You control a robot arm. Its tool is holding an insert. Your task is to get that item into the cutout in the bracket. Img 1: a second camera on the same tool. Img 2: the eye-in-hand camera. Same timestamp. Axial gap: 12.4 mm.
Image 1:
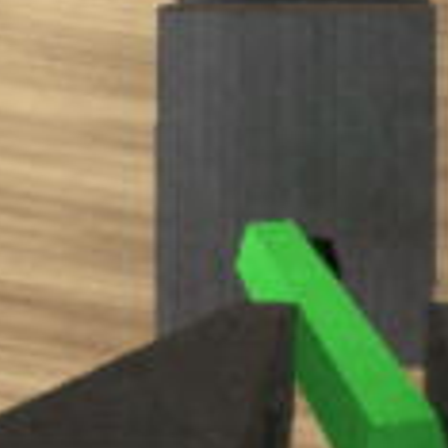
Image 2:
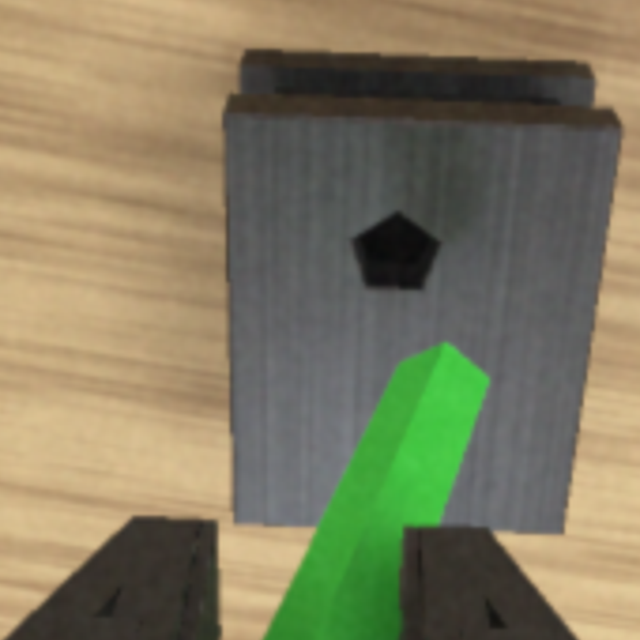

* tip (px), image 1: [270, 251]
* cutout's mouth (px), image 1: [310, 266]
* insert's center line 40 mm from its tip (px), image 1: [364, 402]
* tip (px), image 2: [442, 383]
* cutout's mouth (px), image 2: [395, 255]
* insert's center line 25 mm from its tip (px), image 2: [363, 574]
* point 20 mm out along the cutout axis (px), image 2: [399, 369]
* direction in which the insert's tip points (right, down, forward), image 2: [0.26, -0.47, 0.84]
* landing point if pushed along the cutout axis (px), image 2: [436, 314]
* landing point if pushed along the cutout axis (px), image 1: [277, 219]
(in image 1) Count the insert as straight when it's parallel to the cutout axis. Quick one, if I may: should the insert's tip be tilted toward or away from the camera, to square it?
Toward
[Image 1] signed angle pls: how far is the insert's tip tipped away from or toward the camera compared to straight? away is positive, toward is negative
+3°
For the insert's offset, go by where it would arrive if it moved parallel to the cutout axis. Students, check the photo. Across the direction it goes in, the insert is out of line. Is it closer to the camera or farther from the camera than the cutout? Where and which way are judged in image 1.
Closer
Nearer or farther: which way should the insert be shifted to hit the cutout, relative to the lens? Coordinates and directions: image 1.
Farther
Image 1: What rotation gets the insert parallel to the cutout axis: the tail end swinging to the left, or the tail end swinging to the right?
left
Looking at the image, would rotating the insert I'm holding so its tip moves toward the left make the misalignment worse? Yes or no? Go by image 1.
Yes
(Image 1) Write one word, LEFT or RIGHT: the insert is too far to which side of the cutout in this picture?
LEFT
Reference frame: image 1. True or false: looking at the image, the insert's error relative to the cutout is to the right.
False
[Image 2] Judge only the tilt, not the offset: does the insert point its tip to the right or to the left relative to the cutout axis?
right
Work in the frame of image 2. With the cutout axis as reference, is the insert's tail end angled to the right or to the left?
left
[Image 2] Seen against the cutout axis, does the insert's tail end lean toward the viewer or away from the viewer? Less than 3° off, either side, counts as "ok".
ok
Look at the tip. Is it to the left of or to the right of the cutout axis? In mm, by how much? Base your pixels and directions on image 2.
right, 3.3 mm
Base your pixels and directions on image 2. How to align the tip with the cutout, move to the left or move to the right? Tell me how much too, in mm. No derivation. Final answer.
left, 3.3 mm
